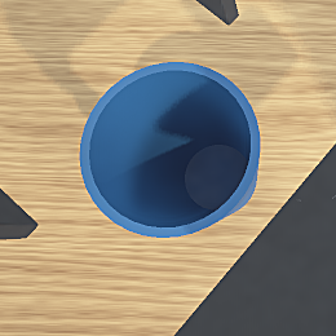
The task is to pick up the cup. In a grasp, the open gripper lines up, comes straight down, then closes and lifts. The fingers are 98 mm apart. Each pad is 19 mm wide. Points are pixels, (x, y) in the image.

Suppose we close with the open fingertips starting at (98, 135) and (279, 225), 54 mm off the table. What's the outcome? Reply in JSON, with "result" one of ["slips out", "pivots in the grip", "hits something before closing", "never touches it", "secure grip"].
{"result": "secure grip"}
